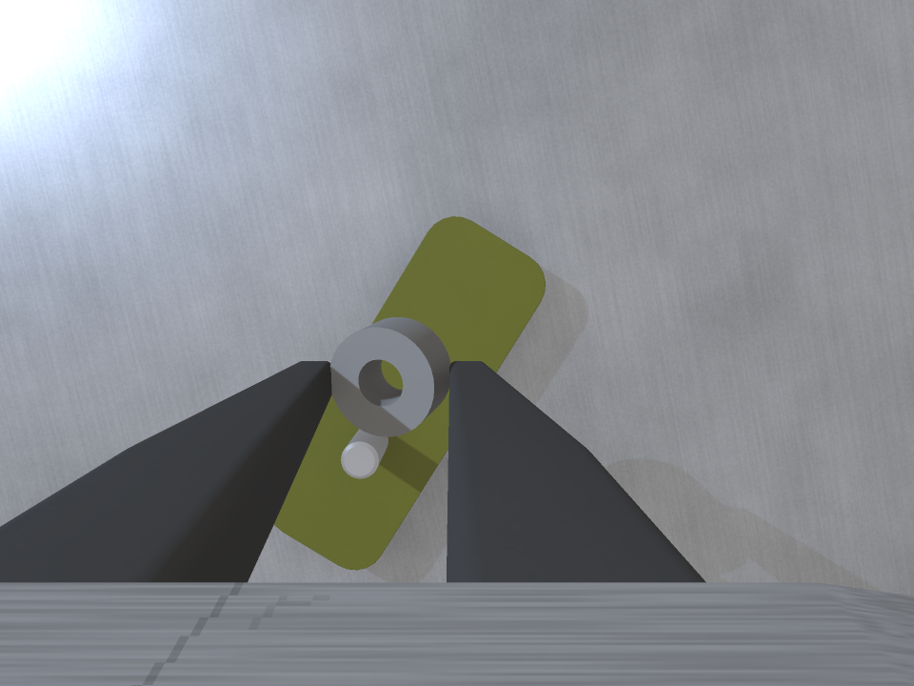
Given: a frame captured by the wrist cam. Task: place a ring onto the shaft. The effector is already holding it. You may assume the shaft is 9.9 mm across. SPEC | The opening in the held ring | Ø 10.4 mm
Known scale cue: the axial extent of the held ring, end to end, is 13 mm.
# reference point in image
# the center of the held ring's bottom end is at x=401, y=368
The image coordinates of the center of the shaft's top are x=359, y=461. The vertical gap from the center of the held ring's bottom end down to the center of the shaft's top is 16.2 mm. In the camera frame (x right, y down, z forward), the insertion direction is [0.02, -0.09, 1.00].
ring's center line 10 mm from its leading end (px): x=385, y=379
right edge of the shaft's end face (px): x=374, y=461
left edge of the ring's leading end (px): x=354, y=364
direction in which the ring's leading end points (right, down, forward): [0.30, -0.21, 0.93]
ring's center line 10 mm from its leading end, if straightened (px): x=397, y=374
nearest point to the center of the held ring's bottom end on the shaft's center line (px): x=348, y=479
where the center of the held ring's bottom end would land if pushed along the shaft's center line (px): x=407, y=360
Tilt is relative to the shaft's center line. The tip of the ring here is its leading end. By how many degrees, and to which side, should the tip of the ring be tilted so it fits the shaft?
16° to the left
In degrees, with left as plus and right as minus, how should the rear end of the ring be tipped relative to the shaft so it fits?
-16°
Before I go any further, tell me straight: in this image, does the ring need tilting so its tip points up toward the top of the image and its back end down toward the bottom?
No
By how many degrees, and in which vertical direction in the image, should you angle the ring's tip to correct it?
7° down
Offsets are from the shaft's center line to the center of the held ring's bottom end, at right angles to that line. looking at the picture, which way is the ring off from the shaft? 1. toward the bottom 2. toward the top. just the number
2
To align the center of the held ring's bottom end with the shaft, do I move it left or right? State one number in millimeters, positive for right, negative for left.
-12.8
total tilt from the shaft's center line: 18°
